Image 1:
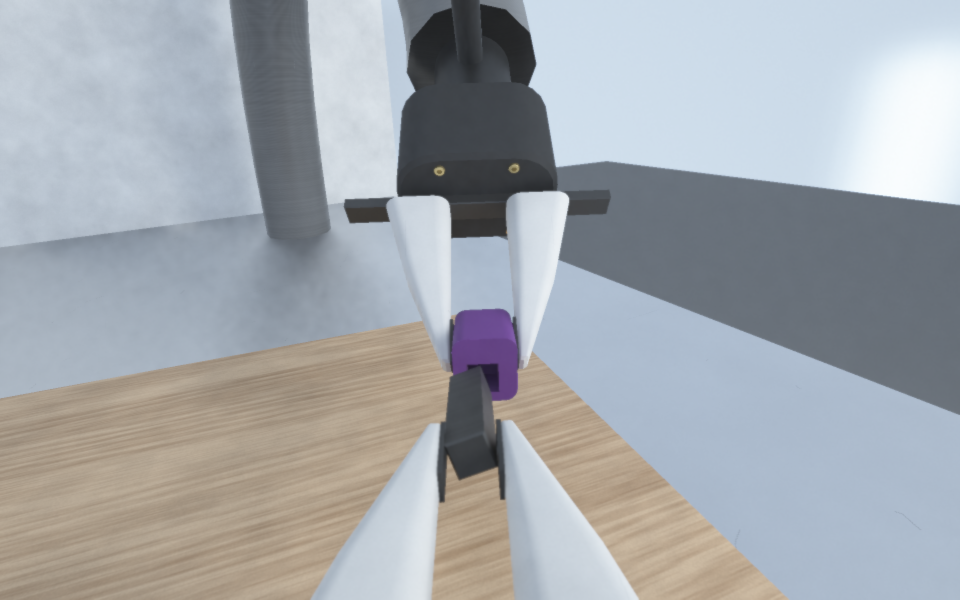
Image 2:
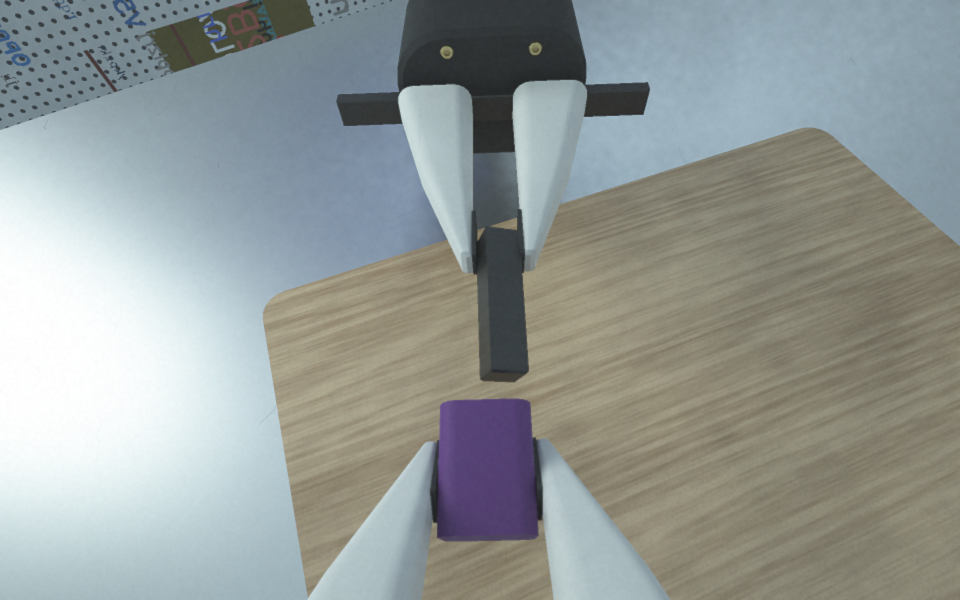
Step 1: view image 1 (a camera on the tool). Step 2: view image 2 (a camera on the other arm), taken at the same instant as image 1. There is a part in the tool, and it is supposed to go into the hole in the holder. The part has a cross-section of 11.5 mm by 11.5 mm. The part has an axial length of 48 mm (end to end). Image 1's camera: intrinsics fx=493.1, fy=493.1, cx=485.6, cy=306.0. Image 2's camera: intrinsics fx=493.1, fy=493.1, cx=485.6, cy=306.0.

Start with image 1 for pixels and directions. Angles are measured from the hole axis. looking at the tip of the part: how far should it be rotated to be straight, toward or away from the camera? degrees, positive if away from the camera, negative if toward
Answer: -5.3°
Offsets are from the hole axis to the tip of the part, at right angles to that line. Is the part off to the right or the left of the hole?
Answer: It's off to the left.
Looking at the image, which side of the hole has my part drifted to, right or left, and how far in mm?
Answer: Left, 5 mm
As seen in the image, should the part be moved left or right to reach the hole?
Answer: Right
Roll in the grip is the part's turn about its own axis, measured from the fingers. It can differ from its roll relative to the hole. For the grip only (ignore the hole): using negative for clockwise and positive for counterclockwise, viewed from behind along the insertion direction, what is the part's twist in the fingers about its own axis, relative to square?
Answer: 18.3°
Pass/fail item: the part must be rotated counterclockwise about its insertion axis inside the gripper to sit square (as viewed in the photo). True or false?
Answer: False
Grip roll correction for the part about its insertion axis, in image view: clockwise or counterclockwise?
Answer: clockwise
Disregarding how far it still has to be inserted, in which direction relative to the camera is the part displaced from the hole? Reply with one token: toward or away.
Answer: toward
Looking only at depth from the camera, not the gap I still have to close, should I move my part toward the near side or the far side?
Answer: Toward the far side.
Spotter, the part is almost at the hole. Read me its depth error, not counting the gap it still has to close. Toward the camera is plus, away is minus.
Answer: +3 mm
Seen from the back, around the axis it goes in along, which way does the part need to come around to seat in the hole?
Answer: Clockwise
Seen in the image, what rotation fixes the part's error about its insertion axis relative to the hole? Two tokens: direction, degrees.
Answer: clockwise 18.3
